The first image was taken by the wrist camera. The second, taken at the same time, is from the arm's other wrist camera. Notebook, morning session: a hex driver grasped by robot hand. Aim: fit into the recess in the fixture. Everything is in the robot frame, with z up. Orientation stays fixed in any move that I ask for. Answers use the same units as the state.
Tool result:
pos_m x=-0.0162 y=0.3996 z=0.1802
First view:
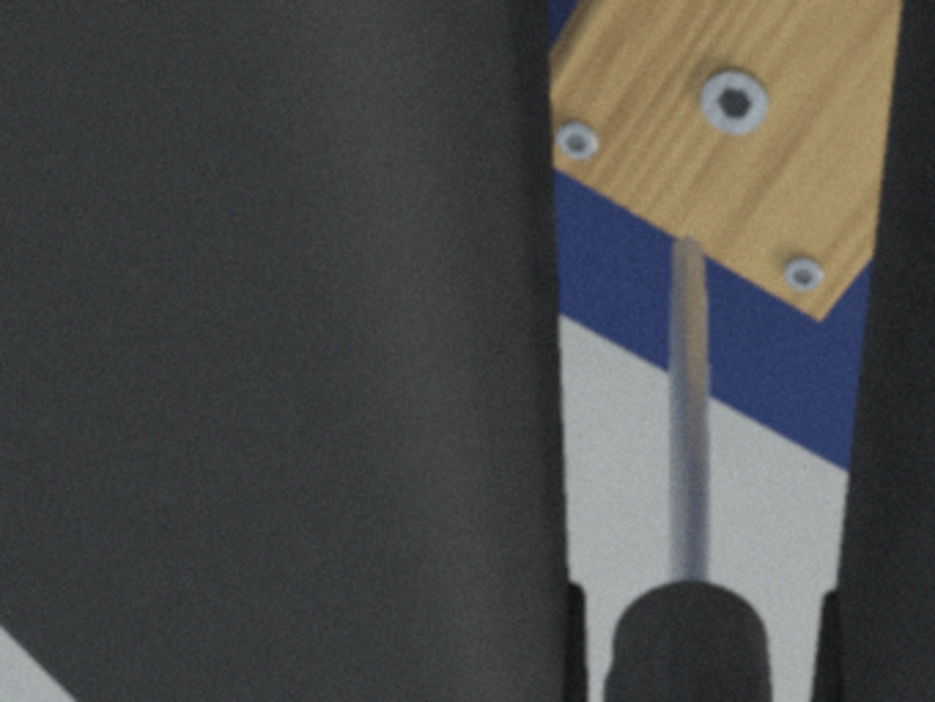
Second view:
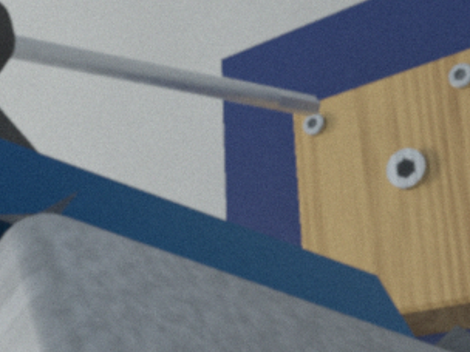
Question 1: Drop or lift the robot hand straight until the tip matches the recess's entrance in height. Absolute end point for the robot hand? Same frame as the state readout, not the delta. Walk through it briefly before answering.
Now at x=-0.0162 y=0.3996 z=0.1802
Move by x=0.0000 y=0.0000 z=-0.0244
x: -0.0162 + 0.0000 = -0.0162
y: 0.3996 + 0.0000 = 0.3996
z: 0.1802 - 0.0244 = 0.1558
Final answer: x=-0.0162 y=0.3996 z=0.1558
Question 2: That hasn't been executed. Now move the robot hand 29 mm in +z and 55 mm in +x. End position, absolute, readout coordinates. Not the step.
x=0.0388 y=0.3996 z=0.2092
